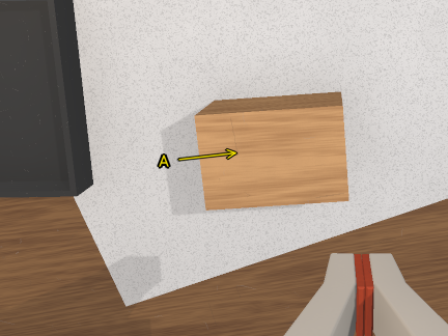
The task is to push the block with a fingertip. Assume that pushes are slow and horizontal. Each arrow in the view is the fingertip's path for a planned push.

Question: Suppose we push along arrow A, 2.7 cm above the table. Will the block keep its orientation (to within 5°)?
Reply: Yes
